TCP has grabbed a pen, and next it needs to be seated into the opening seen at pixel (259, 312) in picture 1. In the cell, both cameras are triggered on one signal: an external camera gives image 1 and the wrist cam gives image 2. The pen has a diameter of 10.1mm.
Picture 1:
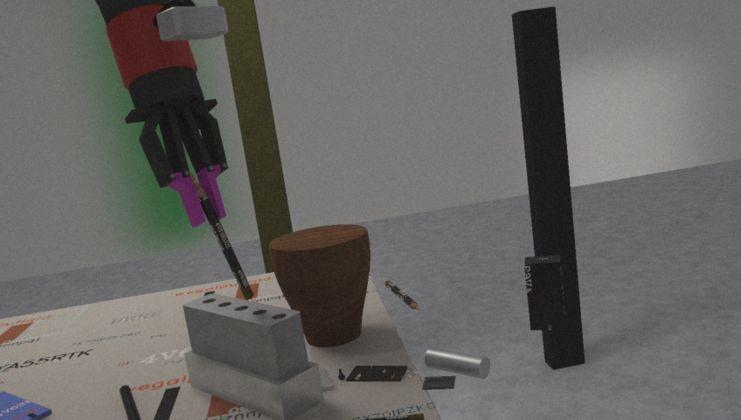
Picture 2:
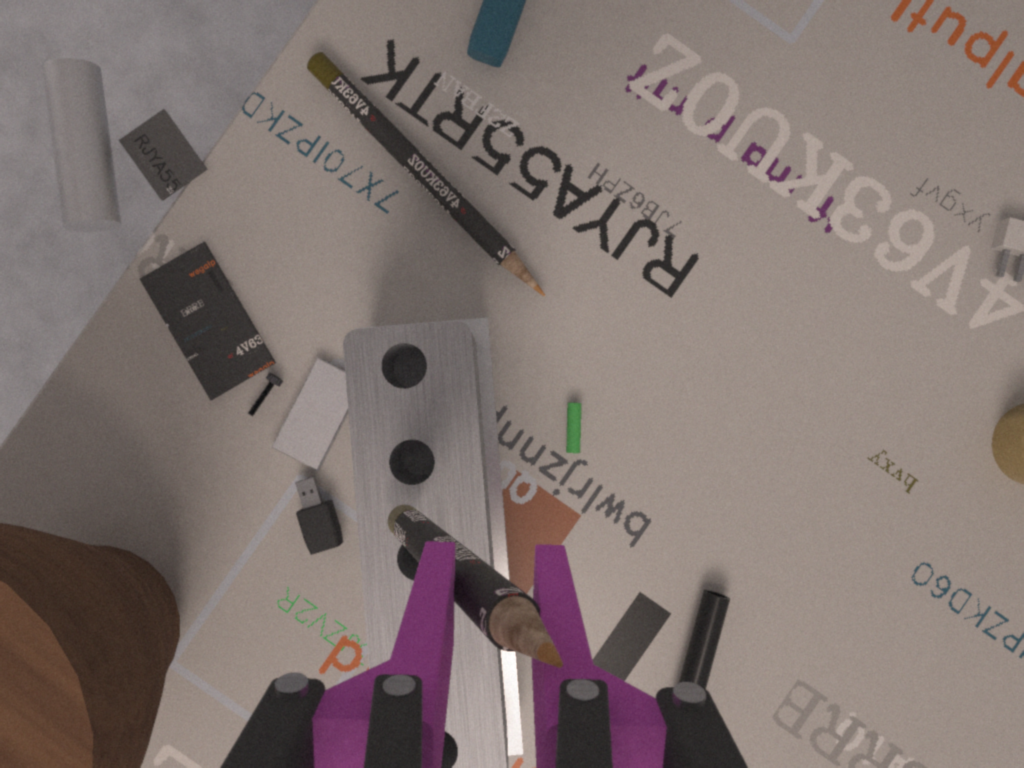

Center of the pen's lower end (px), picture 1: (249, 297)
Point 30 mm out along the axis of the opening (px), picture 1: (254, 284)
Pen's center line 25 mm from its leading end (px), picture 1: (240, 277)
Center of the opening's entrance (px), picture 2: (411, 462)
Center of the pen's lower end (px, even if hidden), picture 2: (403, 520)
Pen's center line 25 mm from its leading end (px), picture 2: (417, 533)
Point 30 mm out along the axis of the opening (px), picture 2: (401, 471)
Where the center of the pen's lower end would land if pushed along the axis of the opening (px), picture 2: (408, 514)
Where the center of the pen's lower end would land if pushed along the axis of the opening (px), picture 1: (252, 309)
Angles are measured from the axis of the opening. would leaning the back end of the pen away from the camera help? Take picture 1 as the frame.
yes
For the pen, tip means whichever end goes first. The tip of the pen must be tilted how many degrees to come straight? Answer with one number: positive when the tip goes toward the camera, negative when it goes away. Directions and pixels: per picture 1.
+8°
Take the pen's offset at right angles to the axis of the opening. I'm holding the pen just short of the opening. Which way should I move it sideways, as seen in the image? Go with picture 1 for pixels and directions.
Right.
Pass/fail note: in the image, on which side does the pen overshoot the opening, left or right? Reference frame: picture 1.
Left
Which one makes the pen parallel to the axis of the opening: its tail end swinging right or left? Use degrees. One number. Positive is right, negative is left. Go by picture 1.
13
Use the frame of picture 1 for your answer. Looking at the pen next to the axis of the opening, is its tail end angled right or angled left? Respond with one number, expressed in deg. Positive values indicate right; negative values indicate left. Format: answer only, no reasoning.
-13
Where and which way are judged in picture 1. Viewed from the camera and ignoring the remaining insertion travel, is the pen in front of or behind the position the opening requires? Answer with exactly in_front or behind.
behind
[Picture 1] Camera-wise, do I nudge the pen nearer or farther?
nearer
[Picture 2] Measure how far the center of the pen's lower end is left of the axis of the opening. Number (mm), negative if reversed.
1
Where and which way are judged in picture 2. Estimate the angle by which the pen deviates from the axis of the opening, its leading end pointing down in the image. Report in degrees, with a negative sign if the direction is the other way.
0
